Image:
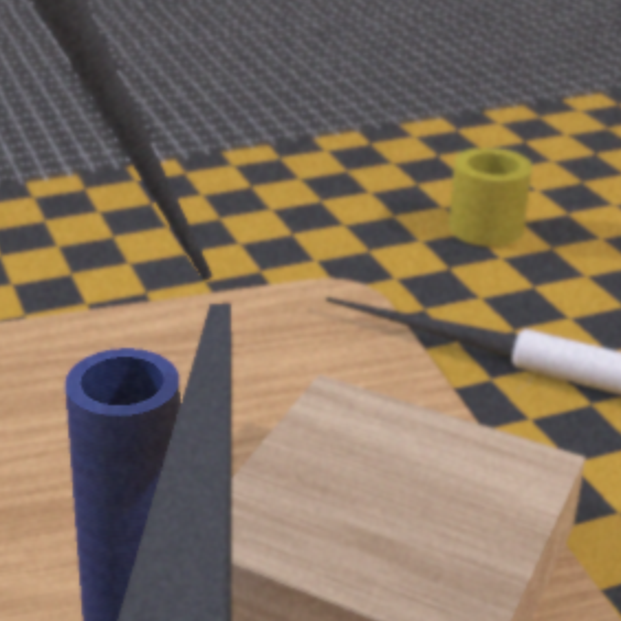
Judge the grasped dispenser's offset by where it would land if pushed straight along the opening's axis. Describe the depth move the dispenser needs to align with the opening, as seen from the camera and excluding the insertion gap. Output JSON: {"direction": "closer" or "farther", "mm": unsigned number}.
{"direction": "closer", "mm": 3.6}

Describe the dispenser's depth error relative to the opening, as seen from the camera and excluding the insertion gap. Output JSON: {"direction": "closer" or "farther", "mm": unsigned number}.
{"direction": "farther", "mm": 3.6}

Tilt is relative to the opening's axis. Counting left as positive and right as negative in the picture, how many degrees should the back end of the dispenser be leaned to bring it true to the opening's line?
-24°

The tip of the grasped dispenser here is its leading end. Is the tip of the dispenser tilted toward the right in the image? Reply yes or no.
yes

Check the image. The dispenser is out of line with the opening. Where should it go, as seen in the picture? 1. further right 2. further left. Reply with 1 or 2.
2
